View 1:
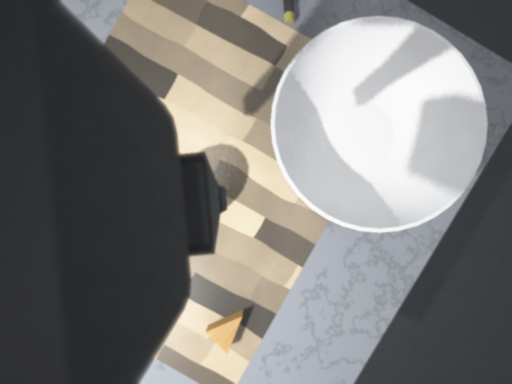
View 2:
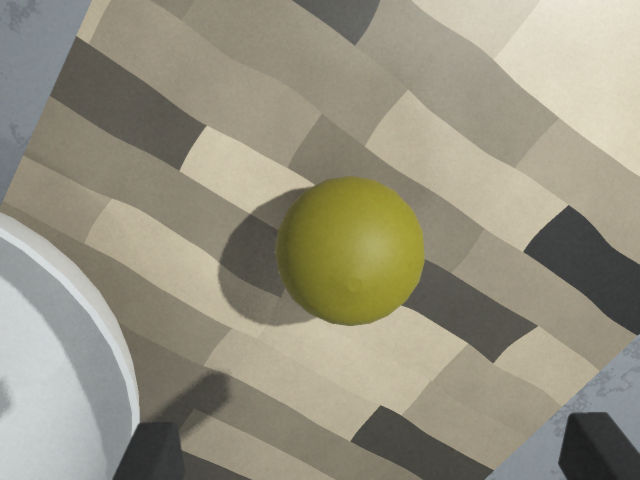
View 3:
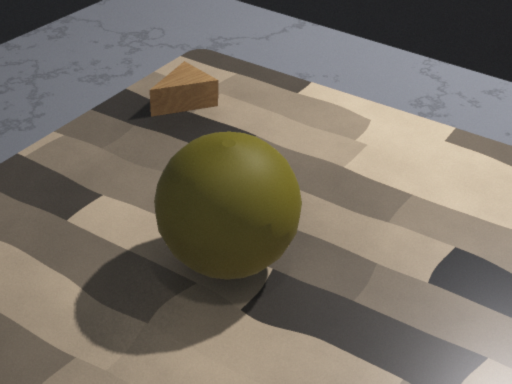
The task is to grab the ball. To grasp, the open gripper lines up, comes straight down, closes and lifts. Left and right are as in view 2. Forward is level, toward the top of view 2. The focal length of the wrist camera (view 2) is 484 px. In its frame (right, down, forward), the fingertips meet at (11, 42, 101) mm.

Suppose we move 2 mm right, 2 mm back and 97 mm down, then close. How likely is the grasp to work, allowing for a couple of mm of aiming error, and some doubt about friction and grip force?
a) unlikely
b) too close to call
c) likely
b
